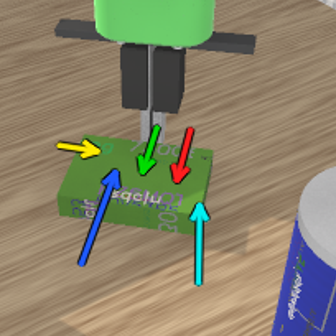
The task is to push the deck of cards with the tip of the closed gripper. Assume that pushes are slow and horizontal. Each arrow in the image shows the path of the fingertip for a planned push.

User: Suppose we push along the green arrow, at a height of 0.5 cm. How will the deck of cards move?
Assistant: It slides along with almost no turn.
